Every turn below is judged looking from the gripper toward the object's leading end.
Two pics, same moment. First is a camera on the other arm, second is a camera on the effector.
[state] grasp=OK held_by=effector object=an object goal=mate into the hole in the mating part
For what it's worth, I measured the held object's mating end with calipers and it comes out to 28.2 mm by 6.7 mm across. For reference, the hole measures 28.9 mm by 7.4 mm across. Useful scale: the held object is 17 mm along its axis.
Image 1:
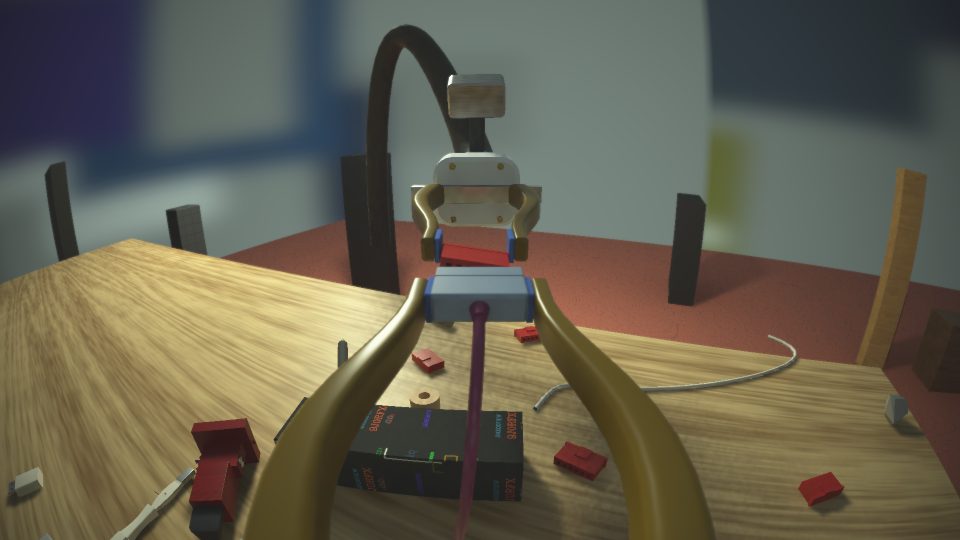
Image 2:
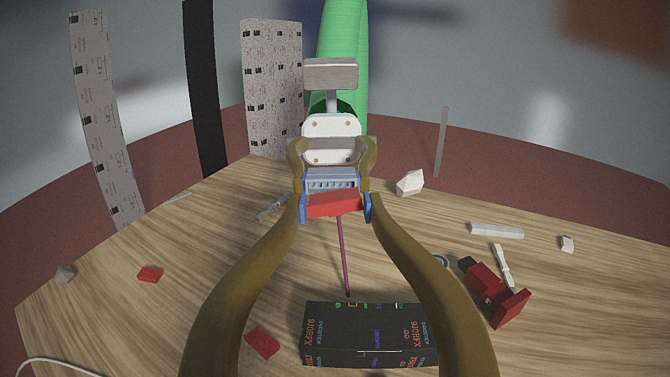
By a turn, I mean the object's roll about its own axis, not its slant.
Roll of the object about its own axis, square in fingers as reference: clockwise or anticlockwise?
anticlockwise

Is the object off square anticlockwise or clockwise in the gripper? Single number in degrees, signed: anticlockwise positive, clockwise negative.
9
